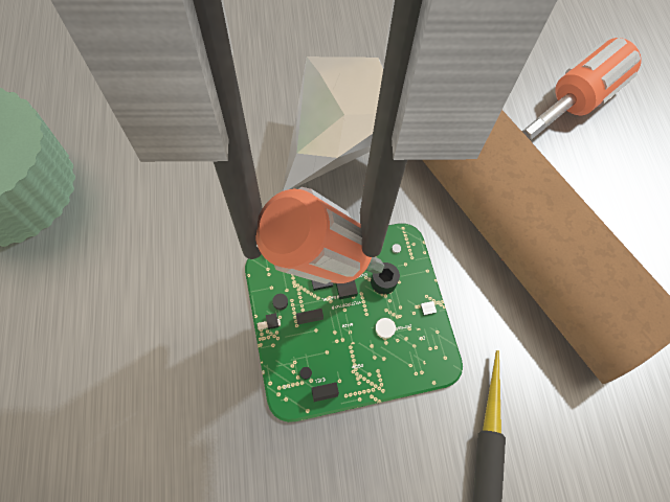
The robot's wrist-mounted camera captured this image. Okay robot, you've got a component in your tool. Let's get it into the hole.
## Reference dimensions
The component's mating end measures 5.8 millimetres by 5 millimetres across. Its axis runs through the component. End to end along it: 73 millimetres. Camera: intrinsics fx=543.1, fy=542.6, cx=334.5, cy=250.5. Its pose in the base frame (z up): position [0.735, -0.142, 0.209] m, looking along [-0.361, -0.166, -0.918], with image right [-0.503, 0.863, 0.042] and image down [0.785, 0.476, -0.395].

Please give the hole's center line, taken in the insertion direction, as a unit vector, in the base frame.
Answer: [0.00, 0.00, -1.00]
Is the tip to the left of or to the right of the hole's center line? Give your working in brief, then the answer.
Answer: Tip at (377, 266), hole at (386, 275)
Gap along the axis ≈ 9.0 mm
Pushed straight in, it lands at (374, 275)
Its miss has a component of 10.6 px to the left
Scale that way ≈ 2.57 px/mm
Offset = 10.6 / 2.57 = 4.1 mm
So: left
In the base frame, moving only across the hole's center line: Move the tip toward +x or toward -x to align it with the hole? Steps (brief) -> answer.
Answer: Move to the right ≈ 4.1 mm, along [-0.19, 0.98, 0.00]
Move away from the viewer ≈ 1.6 mm, along [-0.98, -0.19, 0.00]
x: 4.1 × -0.19 + 1.6 × -0.98 = -2.3 mm
So: -x
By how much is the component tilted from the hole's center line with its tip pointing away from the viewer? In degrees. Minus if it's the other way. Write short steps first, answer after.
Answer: Tip at (377, 266)
50 mm back along its center line: (321, 242)
If it were straight, that would be at (397, 203)
The difference has a component of 50.8 px toward the viewer
At about 3.07 px/mm, that's 50.8 / 3.07 = 16.5 mm
Its back end leans asin(16.5 / 50) = 19° that way, so its tip points away from the viewer
So: +19
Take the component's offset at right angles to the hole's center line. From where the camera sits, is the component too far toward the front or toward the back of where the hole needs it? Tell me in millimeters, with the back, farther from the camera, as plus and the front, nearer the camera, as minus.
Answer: -1.6 mm
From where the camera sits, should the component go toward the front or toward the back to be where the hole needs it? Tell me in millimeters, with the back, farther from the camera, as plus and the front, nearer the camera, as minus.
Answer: +1.6 mm
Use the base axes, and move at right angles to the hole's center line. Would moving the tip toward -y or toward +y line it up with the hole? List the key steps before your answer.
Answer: Move to the right ≈ 4.1 mm, along [-0.19, 0.98, 0.00]
Move away from the viewer ≈ 1.6 mm, along [-0.98, -0.19, 0.00]
y: 4.1 × 0.98 + 1.6 × -0.19 = 3.7 mm
So: +y
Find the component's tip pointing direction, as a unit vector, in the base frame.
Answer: [-0.39, 0.28, -0.88]
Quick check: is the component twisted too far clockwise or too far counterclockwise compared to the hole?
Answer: clockwise
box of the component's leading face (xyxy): [370, 259, 384, 273]
